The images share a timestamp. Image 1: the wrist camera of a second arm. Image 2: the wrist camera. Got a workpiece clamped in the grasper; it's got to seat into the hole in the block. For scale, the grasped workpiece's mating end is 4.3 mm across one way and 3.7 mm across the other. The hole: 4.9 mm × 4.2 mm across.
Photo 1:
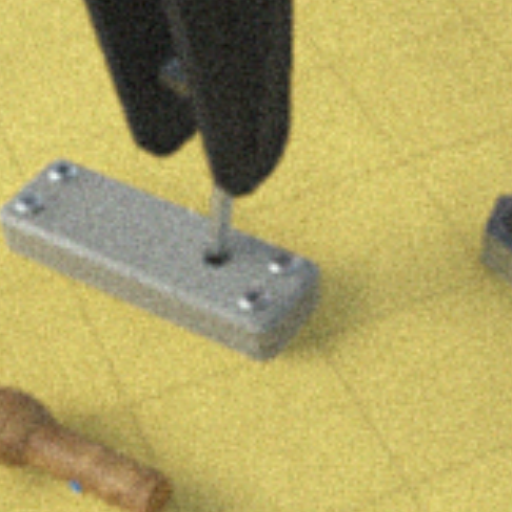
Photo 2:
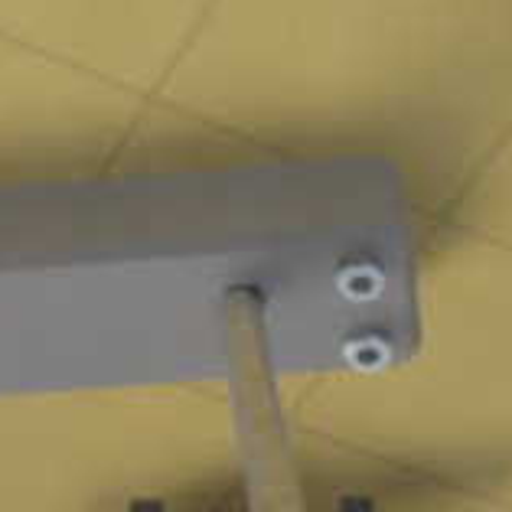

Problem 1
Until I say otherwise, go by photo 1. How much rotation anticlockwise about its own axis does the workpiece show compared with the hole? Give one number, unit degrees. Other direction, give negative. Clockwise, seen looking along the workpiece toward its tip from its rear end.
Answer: -1

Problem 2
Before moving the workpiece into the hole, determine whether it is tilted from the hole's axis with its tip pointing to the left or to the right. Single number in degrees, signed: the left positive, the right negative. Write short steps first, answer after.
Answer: Tip at (217, 247)
10 mm back along its center line: (221, 210)
If it were straight, that would be at (212, 205)
The difference has a component of 8.1 px to the right
At about 6.01 px/mm, that's 8.1 / 6.01 = 1.3 mm
Its rear end leans asin(1.3 / 10) = 7° that way, so its tip points to the left
Final answer: 7

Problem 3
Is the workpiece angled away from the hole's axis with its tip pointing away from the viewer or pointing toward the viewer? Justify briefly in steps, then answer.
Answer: Tip at (217, 247)
10 mm back along its center line: (221, 210)
If it were straight, that would be at (212, 205)
The difference has a component of 4.9 px toward the viewer
At about 4.09 px/mm, that's 4.9 / 4.09 = 1.2 mm
Its rear end leans asin(1.2 / 10) = 7° that way, so its tip points away from the viewer
Final answer: Away

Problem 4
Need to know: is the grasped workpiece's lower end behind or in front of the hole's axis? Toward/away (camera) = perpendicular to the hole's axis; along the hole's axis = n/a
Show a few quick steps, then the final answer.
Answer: Photo 1: tip at (217, 247), hole at (217, 255)
Photo 2: tip at (236, 303), hole at (245, 305)
Let g be the gap along the axis, d the offset away from photo 1's camera, and s the offset to the right in photo 1
s ≈ 0.2 mm
In photo 1 it looks 1.5 mm out along the axis: 0.7 g + 0.71 d = 1.5
In photo 2 it looks -0.2 mm out along the axis: 0.79 g - 0.44 d - 0.43 s = -0.2
Solving: g = 0.7 mm, d = 1.5 mm
Final answer: Behind

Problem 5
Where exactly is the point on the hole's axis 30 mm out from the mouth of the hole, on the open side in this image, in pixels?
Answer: (200, 122)

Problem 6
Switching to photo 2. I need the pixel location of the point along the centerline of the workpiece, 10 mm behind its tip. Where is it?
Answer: (257, 406)

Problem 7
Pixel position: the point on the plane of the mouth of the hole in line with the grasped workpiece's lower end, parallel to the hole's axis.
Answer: (236, 297)

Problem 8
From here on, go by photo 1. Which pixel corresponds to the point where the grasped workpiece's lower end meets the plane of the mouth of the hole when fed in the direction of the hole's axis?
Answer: (217, 249)
